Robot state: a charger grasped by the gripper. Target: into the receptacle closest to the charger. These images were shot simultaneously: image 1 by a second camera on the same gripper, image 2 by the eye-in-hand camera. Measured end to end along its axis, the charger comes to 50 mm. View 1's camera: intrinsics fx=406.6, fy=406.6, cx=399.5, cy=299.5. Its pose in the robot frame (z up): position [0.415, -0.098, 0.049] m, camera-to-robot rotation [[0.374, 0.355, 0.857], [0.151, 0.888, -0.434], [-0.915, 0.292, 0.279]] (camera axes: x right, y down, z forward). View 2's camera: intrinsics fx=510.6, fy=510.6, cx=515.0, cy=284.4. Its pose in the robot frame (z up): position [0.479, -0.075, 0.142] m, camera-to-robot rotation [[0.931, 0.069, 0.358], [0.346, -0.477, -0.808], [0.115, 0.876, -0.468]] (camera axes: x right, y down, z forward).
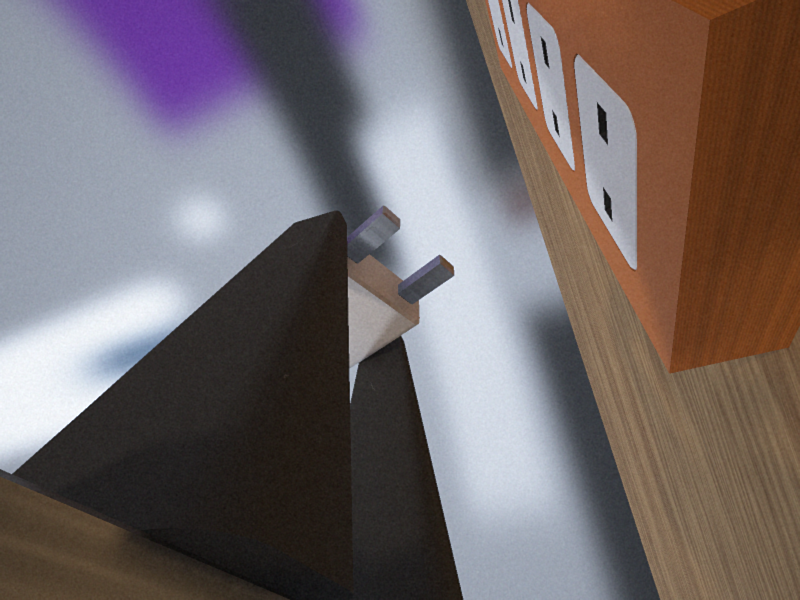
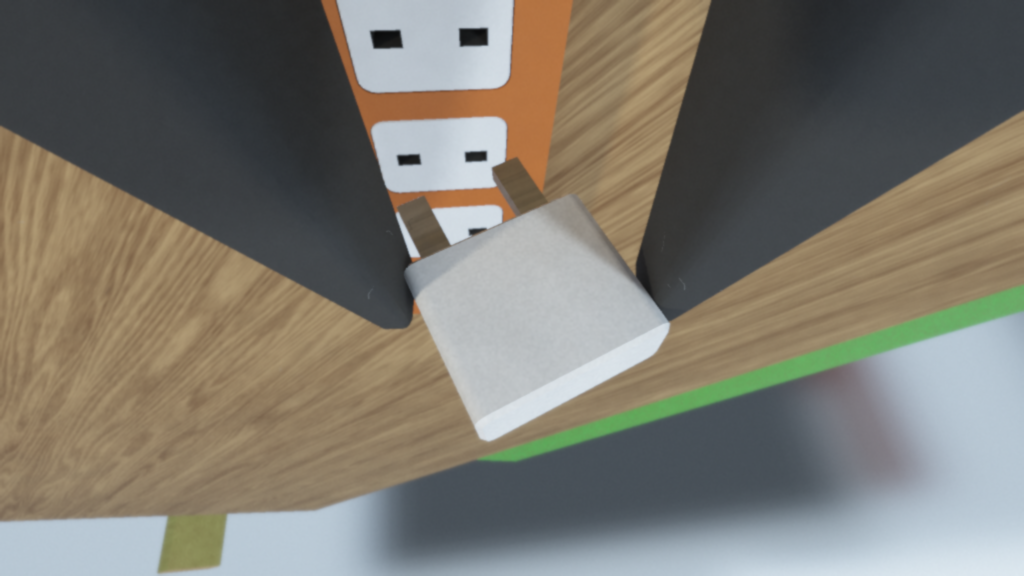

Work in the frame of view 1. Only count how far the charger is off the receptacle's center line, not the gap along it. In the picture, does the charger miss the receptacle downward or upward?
It misses downward in the picture.

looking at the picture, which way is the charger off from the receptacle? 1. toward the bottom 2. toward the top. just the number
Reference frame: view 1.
1

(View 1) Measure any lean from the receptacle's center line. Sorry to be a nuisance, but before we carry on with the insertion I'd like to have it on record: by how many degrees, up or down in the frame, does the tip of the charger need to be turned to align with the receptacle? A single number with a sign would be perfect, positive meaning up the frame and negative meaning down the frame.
-17°

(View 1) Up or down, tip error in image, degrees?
Up 17°

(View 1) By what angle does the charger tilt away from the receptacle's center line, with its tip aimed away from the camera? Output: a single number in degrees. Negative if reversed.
-12

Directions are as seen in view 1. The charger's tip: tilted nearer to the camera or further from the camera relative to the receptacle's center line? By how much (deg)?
12° nearer

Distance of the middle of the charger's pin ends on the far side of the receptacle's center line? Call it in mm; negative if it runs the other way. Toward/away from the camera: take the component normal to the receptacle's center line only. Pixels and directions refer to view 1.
4.3

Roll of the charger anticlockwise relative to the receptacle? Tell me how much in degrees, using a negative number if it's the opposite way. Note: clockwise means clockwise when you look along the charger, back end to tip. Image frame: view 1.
5

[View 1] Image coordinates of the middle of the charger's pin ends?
(421, 241)

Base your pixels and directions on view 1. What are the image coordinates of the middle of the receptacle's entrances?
(605, 167)

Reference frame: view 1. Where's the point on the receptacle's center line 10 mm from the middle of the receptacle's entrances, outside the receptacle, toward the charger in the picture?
(560, 183)

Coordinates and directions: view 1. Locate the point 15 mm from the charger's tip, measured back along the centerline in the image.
(383, 271)

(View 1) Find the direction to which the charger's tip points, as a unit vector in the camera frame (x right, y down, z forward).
[0.71, -0.50, -0.49]

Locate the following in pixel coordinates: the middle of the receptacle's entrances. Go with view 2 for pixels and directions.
(430, 38)

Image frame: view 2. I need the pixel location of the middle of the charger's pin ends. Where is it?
(458, 185)

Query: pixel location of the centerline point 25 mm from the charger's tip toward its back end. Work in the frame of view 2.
(510, 274)

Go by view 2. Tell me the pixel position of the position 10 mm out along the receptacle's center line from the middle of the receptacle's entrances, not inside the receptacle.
(432, 64)

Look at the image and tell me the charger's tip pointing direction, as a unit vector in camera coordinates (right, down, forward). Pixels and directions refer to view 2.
[-0.46, -0.78, 0.42]

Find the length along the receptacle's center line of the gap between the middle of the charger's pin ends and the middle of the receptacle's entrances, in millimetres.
46.2

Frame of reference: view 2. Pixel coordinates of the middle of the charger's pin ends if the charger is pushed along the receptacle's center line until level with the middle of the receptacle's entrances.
(447, 45)

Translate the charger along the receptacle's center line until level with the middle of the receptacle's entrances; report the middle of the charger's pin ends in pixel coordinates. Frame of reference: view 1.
(602, 176)
